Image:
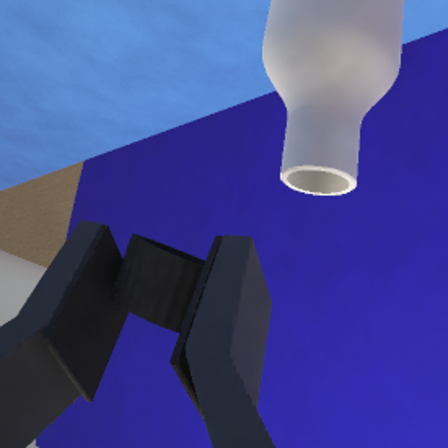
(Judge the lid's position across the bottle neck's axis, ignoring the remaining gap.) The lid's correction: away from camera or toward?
Away from the camera.
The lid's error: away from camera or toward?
Toward the camera.
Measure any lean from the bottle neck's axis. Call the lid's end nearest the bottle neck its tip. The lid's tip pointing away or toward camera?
toward
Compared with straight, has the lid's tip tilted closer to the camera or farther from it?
Closer to the camera.
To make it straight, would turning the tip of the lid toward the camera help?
No
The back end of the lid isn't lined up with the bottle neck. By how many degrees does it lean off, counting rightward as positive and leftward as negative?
-13°
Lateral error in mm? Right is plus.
-26.1 mm
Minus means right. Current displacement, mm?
26.1 mm
